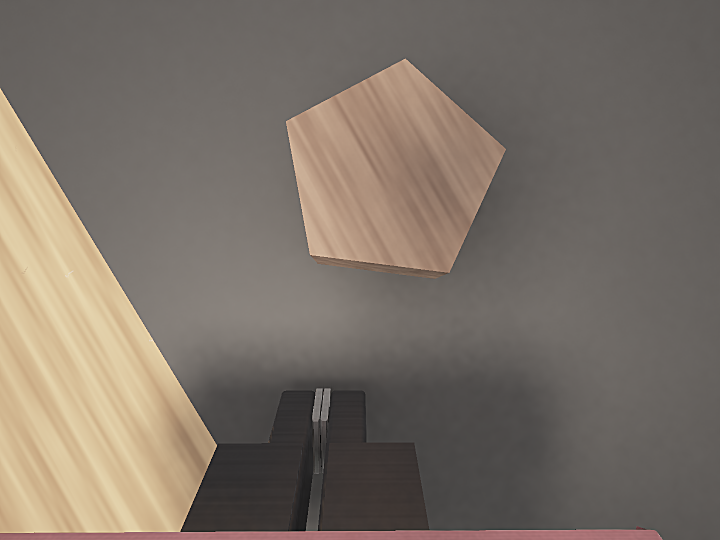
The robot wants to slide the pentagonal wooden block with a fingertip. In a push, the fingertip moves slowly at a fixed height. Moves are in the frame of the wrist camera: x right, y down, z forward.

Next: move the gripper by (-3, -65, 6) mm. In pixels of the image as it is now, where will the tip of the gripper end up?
(315, 192)

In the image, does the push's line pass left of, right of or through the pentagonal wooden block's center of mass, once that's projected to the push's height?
Left of it

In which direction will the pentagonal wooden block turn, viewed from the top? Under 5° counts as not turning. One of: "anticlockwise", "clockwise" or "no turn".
clockwise
